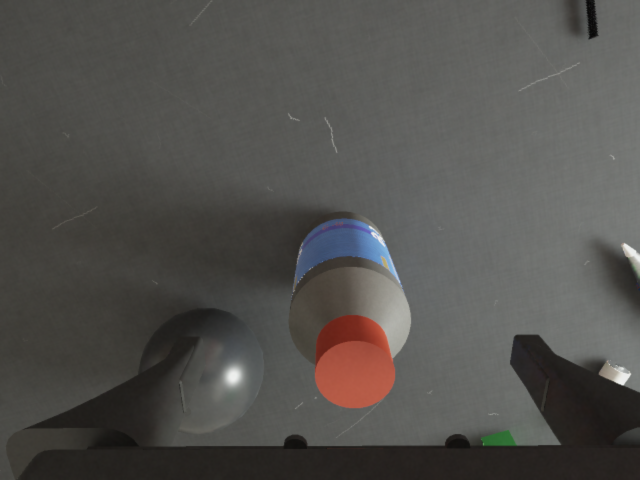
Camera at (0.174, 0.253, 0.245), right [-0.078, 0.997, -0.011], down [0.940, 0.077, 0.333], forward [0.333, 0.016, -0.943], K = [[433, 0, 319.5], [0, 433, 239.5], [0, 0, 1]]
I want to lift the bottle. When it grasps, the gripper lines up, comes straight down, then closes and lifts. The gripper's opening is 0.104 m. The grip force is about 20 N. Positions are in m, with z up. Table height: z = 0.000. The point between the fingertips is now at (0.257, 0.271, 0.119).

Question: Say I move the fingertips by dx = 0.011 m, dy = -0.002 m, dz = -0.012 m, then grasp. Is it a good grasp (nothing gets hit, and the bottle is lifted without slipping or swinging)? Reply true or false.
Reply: true
